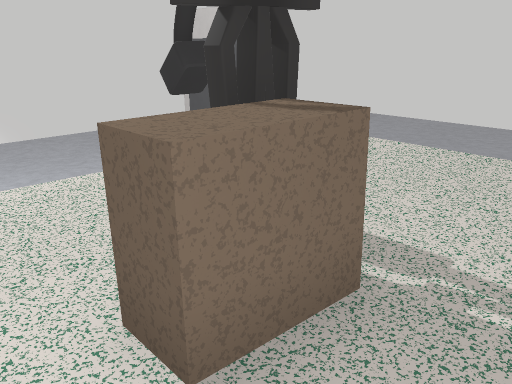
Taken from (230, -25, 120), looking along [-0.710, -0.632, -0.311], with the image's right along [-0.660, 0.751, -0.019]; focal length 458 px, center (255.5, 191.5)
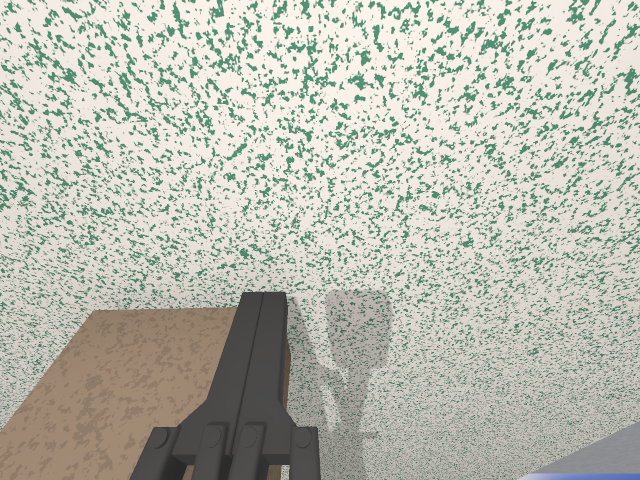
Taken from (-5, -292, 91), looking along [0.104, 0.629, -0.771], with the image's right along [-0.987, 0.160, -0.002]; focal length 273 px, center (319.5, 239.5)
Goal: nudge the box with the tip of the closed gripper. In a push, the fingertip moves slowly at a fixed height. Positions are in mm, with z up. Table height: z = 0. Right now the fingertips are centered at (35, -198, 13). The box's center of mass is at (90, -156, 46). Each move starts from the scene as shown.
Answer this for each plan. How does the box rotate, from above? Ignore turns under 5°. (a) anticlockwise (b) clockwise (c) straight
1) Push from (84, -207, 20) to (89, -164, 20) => c
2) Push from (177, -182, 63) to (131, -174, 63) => c
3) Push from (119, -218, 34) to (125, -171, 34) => a
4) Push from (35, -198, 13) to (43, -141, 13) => b
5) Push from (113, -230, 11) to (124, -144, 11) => a
